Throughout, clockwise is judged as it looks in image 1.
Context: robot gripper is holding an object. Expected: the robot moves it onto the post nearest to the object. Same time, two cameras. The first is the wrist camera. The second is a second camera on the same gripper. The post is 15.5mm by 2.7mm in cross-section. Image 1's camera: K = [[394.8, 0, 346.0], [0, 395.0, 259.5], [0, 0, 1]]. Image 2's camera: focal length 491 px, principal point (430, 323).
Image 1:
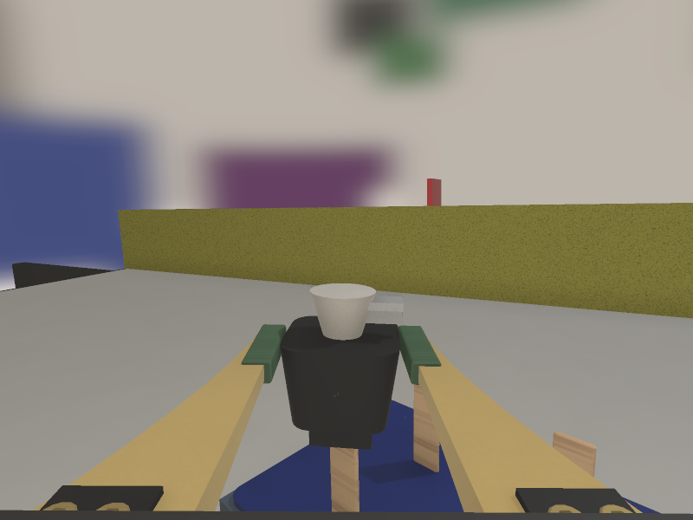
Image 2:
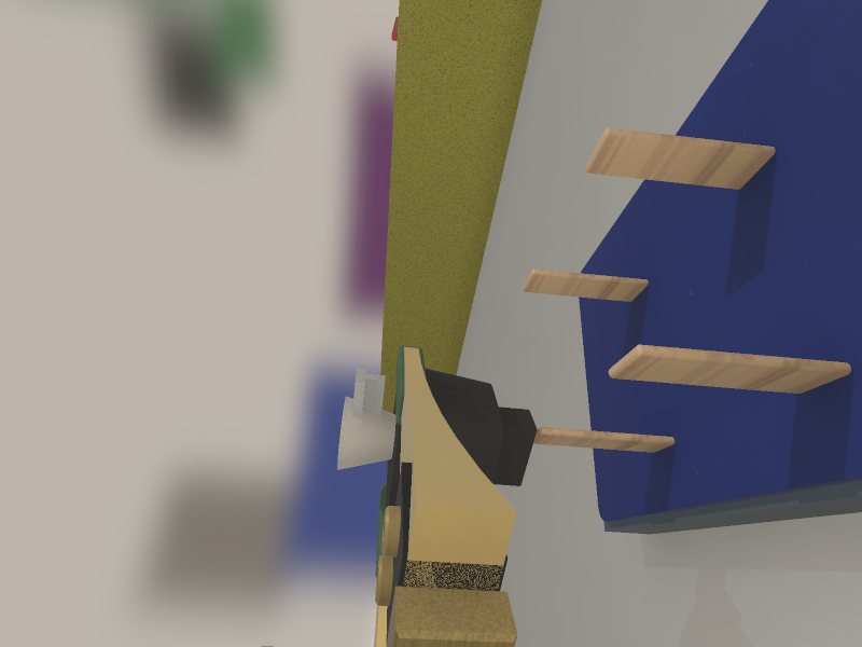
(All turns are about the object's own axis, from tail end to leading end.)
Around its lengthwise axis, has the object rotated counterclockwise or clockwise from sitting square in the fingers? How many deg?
5° clockwise
